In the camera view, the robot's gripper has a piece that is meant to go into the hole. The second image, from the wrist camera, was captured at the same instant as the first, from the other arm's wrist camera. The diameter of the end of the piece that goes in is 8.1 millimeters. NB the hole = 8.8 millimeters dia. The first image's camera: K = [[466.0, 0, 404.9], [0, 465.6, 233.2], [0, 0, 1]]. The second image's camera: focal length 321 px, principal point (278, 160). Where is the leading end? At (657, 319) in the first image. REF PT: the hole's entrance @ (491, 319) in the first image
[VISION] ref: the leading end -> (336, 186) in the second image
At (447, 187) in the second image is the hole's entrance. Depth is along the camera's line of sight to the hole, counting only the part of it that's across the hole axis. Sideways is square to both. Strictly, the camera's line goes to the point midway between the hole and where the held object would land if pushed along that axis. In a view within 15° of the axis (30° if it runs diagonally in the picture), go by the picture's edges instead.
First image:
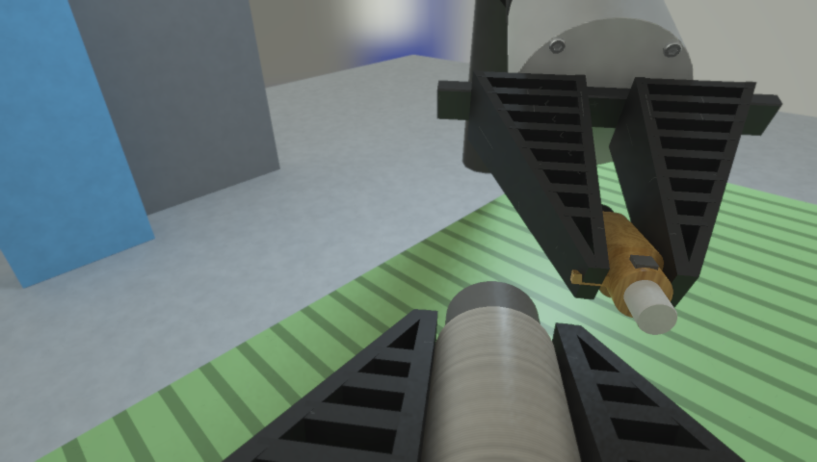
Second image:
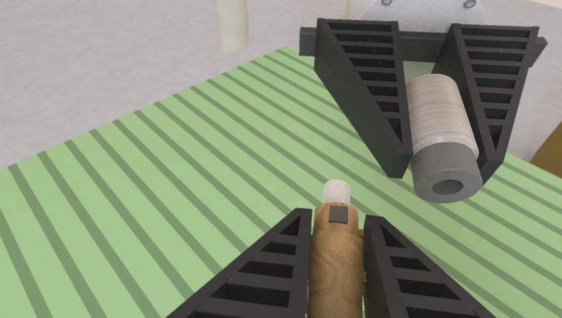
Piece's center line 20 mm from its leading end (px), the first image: (629, 273)
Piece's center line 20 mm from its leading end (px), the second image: (335, 246)
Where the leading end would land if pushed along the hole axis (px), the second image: (337, 175)
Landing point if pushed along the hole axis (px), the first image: (664, 331)
